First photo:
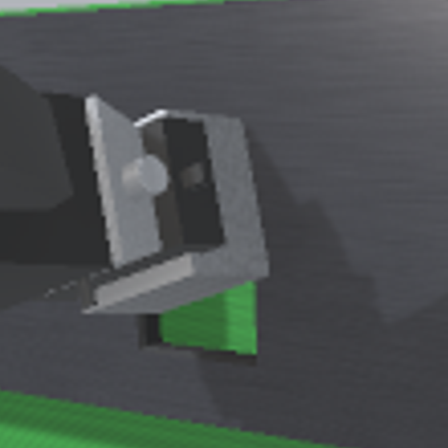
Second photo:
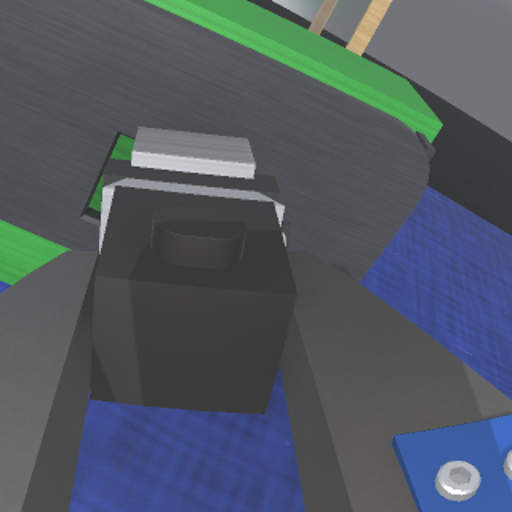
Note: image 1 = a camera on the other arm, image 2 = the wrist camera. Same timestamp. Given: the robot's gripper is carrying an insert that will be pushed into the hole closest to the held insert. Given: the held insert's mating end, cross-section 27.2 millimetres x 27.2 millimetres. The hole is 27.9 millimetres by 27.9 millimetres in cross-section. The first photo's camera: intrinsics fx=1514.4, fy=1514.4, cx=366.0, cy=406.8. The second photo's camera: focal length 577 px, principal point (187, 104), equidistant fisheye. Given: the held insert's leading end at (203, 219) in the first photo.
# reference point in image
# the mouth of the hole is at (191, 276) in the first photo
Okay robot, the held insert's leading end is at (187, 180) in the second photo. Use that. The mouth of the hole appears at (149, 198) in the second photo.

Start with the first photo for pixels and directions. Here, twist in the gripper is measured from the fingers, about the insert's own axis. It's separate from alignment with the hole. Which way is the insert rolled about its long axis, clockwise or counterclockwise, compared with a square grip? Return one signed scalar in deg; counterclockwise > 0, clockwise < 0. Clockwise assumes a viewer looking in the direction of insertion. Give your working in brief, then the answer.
Across its tip, its midline runs from (190, 147) to (216, 291)
Square in the fingers, that would run from (185, 150) to (222, 288)
So it's rolled about 7° clockwise
Final answer: -7
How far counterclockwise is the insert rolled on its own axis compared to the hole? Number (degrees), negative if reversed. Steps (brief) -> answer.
Across its tip, its midline runs from (190, 147) to (216, 291)
Matched to the hole, that would run from (207, 144) to (200, 293)
So it's rolled about 18° counterclockwise
Final answer: 18
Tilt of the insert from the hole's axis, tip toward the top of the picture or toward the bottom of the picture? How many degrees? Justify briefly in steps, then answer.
Tip at (203, 219)
30 mm back along its center line: (68, 211)
If it were straight, that would be at (71, 237)
The difference has a component of 26.6 px toward the top of the picture
At about 6.37 px/mm, that's 26.6 / 6.37 = 4.2 mm
Its rear end leans asin(4.2 / 30) = 8° that way, so its tip points toward the bottom of the picture
Final answer: 8° down
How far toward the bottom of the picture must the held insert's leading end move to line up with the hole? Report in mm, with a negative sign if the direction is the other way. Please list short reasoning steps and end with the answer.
Tip at (203, 219), hole at (191, 276)
Gap along the axis ≈ 2.6 mm
Pushed straight in, it lands at (214, 217)
Its miss has a component of 54.6 px toward the top of the picture
Scale that way ≈ 5.68 px/mm
Offset = 54.6 / 5.68 = 9.6 mm
Final answer: 9.6
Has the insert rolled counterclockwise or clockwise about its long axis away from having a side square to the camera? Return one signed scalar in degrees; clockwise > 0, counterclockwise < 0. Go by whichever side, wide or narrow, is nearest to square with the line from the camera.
-18
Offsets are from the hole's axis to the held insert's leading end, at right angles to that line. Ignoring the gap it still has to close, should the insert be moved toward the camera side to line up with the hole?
No
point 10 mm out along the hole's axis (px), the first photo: (151, 284)
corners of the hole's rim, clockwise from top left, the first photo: (132, 196), (245, 201), (253, 360), (142, 346)
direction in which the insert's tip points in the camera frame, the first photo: [0.63, -0.05, 0.78]
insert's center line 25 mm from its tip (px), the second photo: (187, 226)
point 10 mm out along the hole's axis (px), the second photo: (145, 219)
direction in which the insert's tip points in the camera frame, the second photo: [0.00, -0.27, 0.96]
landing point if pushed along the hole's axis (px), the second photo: (187, 175)
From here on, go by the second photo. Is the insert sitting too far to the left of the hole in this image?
No
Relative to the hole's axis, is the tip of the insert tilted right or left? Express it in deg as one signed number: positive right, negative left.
-1
